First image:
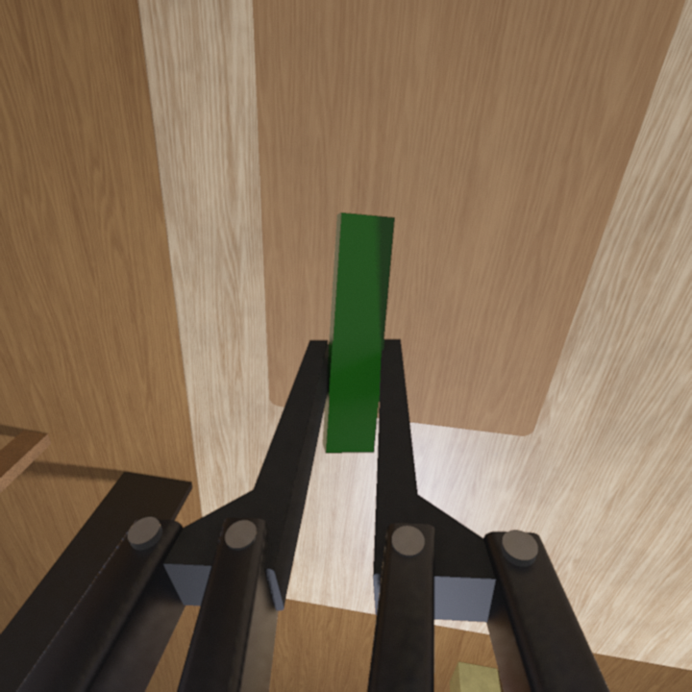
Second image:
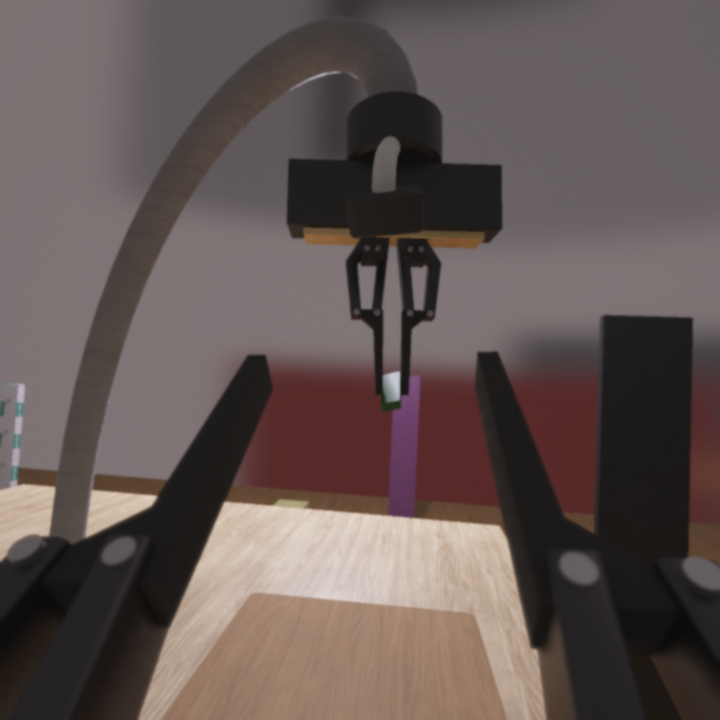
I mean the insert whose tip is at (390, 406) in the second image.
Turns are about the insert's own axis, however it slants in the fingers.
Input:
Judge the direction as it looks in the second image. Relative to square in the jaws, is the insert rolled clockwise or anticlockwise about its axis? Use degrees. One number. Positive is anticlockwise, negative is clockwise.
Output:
16
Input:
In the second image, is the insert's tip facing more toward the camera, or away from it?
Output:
Toward
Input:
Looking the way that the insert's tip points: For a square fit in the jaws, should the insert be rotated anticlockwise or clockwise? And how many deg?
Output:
16 degrees anticlockwise
